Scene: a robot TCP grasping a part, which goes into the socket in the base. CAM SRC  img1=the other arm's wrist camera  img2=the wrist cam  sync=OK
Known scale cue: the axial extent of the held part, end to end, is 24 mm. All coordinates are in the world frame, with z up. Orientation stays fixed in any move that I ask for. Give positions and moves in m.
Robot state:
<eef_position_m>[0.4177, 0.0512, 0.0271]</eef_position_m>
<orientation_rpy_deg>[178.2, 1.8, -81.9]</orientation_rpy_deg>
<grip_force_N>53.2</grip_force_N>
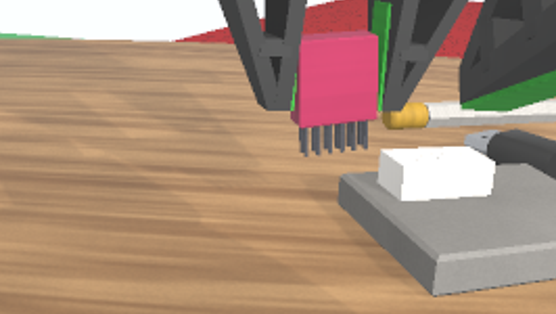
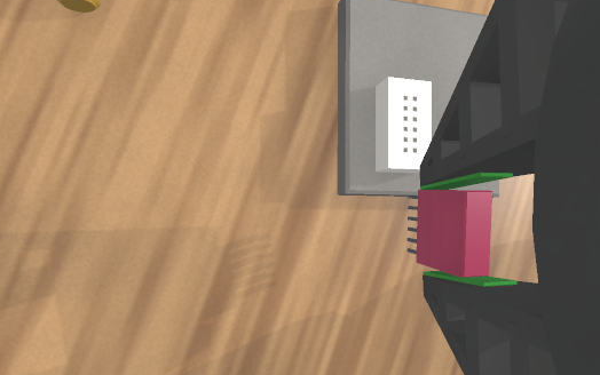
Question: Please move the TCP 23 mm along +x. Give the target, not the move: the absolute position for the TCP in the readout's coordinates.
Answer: [0.4407, 0.0512, 0.0271]
